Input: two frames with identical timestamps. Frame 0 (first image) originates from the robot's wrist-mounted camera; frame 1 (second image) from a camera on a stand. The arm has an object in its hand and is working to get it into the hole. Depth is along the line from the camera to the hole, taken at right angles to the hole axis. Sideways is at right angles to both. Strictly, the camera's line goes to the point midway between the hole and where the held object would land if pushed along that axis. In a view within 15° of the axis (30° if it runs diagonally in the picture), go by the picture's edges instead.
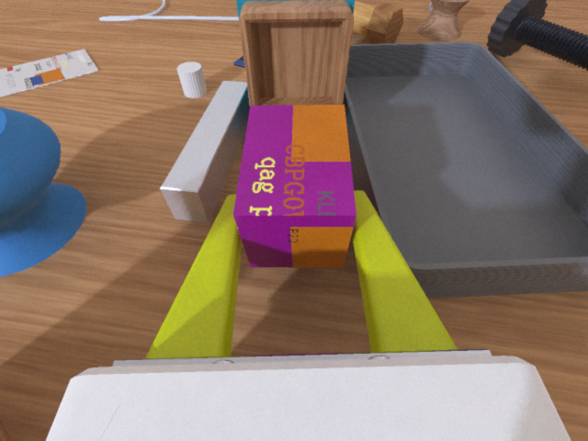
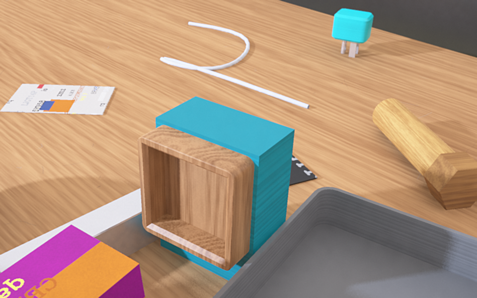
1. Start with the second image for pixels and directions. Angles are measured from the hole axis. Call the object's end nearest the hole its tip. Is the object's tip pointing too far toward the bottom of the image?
No

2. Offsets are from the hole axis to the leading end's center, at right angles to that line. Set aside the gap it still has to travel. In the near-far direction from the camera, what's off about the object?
It's too far from the camera.

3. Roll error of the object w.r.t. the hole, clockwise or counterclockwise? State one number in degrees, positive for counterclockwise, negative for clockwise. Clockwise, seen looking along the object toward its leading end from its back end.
1

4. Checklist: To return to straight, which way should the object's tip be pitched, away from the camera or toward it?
The tip should be pitched 5° away from the camera.

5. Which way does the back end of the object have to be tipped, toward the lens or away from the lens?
Toward the lens

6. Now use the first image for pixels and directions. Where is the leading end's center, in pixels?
(297, 140)

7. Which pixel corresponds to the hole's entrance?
(296, 70)

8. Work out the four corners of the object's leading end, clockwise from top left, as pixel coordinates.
(250, 105), (344, 104), (336, 169), (261, 169)

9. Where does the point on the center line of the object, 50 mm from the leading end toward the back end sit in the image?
(296, 231)

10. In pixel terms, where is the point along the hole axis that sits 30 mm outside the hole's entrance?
(298, 100)

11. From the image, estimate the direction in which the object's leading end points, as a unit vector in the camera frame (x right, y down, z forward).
[0.02, -0.83, 0.55]

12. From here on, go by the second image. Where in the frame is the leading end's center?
(111, 278)

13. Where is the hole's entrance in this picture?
(183, 204)

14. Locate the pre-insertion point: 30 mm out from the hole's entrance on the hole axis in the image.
(139, 237)

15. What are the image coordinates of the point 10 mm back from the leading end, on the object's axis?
(93, 293)

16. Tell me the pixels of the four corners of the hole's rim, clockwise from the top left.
(145, 147), (224, 180), (222, 261), (149, 225)

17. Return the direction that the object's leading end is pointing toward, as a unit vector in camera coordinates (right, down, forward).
[0.59, -0.46, 0.66]

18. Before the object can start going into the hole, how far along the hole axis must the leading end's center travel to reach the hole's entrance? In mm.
46.7 mm

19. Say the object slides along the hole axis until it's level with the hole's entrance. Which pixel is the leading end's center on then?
(183, 222)

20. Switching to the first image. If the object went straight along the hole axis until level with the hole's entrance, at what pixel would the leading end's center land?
(295, 89)

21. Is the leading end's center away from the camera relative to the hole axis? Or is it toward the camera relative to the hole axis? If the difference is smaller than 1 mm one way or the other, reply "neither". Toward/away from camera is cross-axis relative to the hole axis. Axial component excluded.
Away

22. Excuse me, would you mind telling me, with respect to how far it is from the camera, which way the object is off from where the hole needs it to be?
Too far from the camera

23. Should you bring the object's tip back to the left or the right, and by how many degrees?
The left, 3°

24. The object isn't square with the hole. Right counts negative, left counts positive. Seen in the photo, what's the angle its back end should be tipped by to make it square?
-3°

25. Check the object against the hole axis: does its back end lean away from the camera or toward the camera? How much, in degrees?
Away, 5 degrees

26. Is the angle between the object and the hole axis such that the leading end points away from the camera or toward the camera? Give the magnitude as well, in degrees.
Toward, 5 degrees
